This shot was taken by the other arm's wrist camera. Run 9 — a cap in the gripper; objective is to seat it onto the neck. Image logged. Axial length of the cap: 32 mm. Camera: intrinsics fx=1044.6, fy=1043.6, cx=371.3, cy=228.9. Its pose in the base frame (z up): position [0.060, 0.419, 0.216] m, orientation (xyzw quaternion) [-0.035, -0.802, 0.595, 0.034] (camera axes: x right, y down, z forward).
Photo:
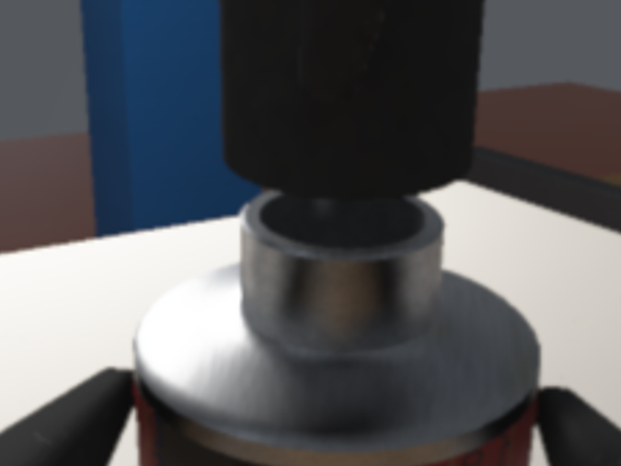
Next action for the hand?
It's lined up and straight, so guide it straight on.
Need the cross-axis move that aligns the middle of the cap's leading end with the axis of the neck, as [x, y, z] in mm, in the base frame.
[0.4, 0.0, 0.0]
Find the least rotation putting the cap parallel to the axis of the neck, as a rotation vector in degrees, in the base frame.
[0, 0, 0]
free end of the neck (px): [342, 215]
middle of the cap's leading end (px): [347, 156]
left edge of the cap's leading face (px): [223, 152]
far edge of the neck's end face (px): [344, 181]
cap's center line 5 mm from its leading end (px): [348, 121]
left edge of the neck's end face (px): [244, 211]
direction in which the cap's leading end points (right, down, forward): [-0.04, 0.92, 0.39]
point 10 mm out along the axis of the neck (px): [345, 146]
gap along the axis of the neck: 8.7 mm
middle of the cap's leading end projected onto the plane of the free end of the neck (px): [345, 215]
